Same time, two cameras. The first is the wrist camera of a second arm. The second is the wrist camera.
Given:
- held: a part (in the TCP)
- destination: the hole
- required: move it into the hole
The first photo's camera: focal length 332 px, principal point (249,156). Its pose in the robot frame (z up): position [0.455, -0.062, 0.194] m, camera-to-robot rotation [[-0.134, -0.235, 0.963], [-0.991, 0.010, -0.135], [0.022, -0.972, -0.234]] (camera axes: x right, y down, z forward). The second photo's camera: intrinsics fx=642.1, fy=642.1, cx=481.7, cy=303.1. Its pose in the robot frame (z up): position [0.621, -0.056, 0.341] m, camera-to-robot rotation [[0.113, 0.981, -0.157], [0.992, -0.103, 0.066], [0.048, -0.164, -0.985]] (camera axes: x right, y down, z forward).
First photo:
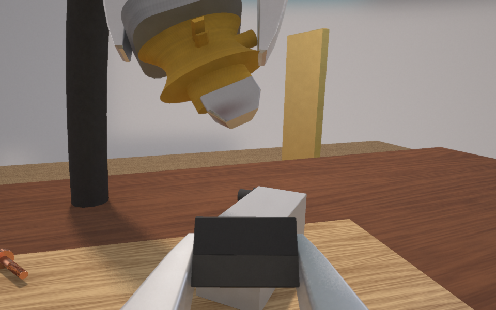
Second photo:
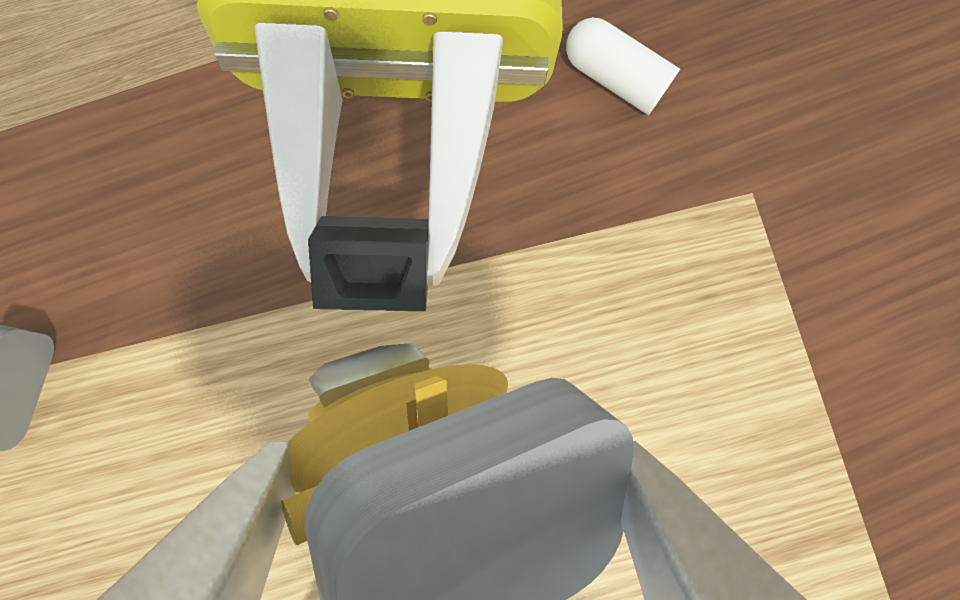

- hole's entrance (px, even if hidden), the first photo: (245,222)
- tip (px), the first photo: (241,120)
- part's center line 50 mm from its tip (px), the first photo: (195,44)
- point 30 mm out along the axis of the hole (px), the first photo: (246,153)
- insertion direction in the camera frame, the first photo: [0.00, 0.93, -0.37]
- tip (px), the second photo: (355,369)
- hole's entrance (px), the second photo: (368,277)
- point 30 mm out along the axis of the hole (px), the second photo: (355,320)
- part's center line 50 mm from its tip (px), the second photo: (450,489)
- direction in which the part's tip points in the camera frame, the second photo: [-0.52, -0.39, 0.76]
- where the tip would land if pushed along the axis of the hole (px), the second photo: (375,289)
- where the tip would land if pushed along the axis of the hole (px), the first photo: (240,224)
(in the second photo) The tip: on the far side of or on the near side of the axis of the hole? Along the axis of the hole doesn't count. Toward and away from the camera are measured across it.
far side
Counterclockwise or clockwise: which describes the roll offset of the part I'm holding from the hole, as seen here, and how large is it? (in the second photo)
Counterclockwise, 4.6°.
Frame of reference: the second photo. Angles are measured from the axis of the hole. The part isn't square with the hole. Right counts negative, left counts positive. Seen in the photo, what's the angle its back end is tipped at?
-28.0°
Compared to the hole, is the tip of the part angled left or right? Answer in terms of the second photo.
Left.
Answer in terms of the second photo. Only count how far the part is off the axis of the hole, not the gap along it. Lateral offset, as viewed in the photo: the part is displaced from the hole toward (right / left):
Right
